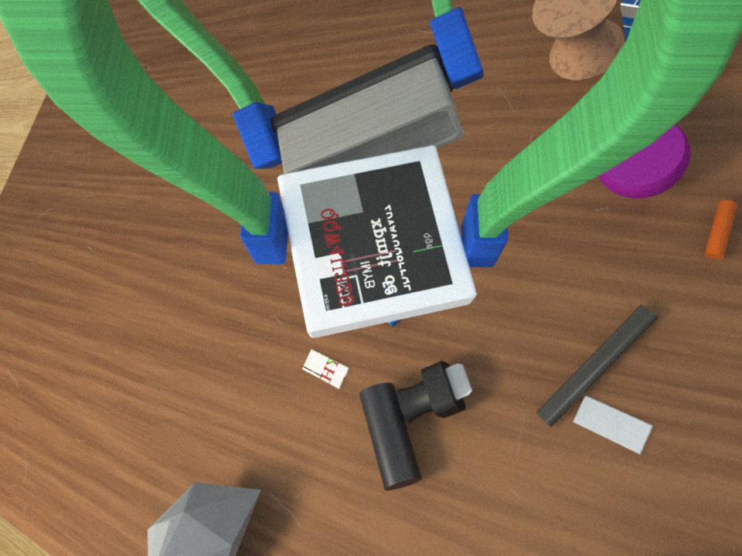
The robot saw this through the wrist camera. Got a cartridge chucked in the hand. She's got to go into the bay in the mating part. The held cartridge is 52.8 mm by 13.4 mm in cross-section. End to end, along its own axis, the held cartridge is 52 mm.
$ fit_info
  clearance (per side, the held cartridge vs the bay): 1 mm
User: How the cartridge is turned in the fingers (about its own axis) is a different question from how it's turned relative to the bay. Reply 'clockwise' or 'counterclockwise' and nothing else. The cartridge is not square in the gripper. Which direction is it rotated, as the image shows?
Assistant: clockwise
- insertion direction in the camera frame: [-0.20, -0.91, 0.37]

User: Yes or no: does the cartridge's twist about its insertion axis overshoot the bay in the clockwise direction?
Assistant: Yes

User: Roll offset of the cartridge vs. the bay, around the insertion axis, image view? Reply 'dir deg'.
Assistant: cw 21

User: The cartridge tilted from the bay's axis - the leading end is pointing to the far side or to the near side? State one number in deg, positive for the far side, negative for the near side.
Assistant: -8

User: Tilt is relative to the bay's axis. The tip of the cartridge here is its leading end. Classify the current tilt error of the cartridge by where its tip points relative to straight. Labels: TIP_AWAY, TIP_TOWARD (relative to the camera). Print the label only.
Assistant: TIP_TOWARD
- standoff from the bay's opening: 2.3 mm
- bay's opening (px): [374, 155]
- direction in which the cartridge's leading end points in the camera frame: [-0.22, -0.94, 0.25]

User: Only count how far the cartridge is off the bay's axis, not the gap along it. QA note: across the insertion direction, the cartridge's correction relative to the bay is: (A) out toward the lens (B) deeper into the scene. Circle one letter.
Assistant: A

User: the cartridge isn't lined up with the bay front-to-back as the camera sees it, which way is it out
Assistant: back, away from the camera
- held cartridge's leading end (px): [357, 167]
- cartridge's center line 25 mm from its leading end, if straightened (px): [372, 233]
